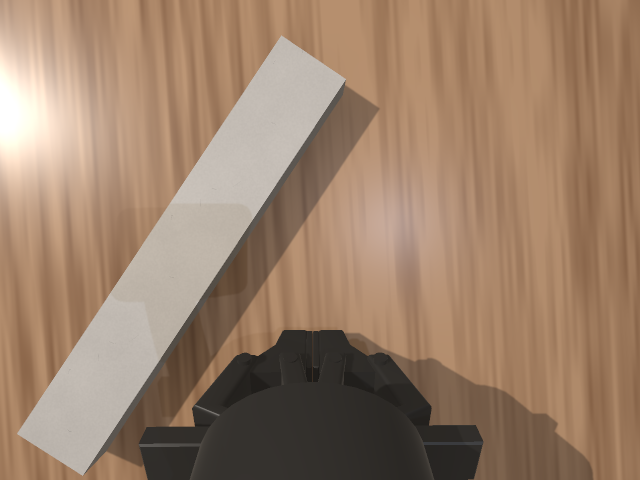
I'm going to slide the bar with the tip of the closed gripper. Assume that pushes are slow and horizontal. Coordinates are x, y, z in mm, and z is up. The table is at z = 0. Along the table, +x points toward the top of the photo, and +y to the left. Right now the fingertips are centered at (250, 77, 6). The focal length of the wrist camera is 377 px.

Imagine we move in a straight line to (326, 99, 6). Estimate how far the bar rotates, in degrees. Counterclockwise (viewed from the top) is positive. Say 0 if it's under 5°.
20
